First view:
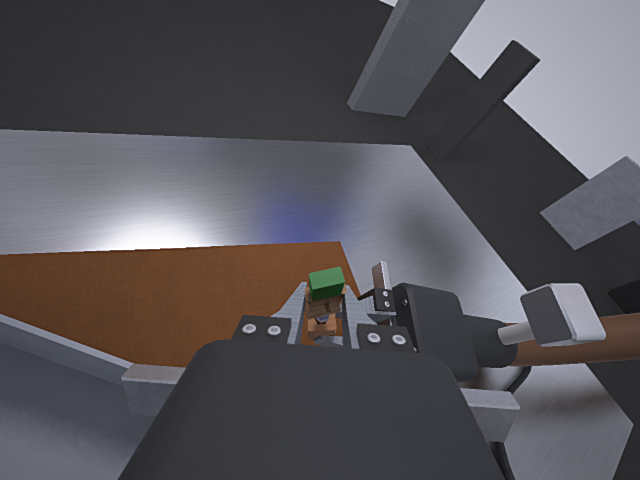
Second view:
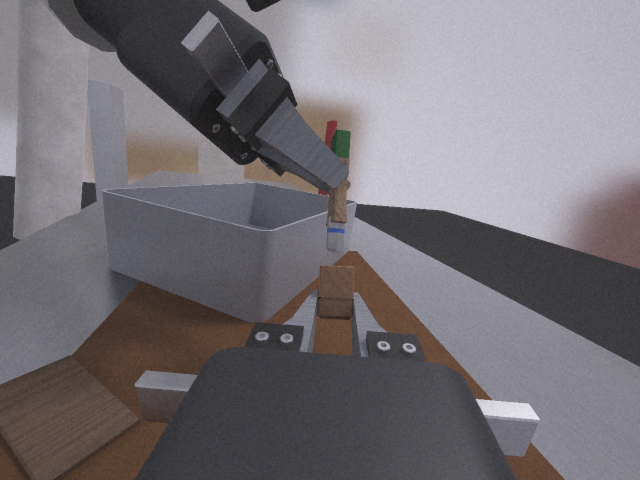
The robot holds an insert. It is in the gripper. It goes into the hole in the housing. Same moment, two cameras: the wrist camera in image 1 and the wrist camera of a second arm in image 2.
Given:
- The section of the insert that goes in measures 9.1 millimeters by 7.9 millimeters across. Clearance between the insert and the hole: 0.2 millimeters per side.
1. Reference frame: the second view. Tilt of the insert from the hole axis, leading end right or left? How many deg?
0.0°
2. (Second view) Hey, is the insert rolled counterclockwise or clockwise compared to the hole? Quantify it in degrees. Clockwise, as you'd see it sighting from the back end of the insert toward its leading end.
Counterclockwise, 10.5°
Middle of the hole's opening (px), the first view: (321, 317)
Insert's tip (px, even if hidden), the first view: (322, 316)
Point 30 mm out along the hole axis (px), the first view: (323, 302)
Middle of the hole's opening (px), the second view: (336, 265)
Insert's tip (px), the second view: (334, 251)
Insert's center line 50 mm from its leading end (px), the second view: (339, 154)
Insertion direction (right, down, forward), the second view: [-0.05, 0.99, -0.09]
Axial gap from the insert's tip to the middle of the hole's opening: 7.3 mm
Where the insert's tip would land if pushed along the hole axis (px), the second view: (333, 265)
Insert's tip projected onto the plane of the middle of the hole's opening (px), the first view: (321, 319)
